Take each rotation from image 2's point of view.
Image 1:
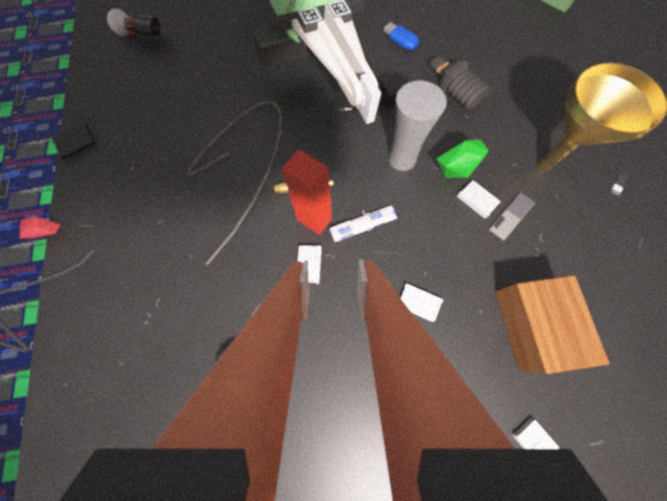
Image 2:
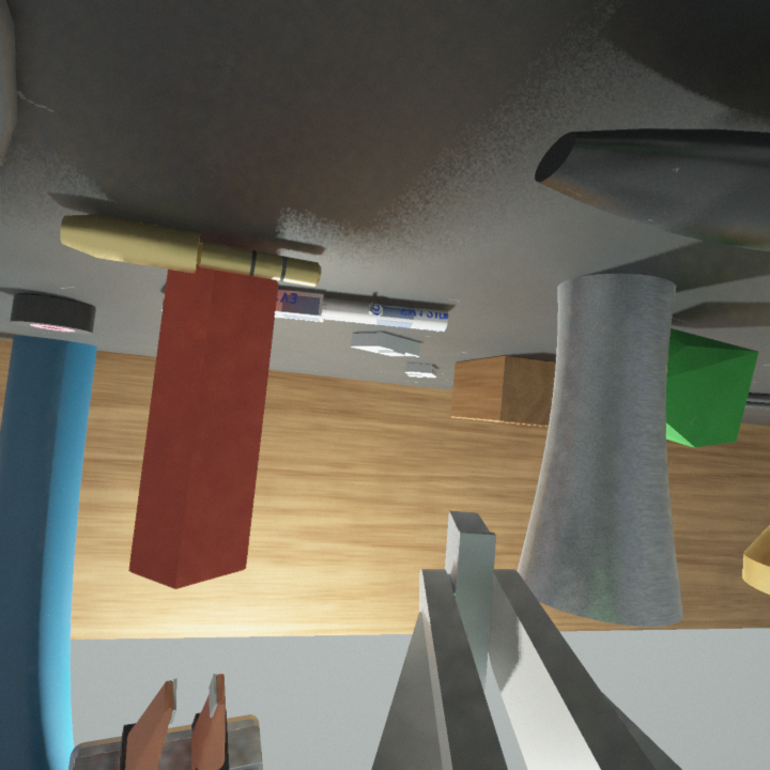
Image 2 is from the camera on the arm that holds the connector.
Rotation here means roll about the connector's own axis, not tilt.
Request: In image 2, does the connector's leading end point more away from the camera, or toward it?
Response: away
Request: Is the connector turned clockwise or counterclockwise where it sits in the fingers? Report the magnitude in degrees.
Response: clockwise, 4 deg
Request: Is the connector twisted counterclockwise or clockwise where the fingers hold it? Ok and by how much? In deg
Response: clockwise, 4 deg
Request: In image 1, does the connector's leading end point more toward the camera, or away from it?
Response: toward
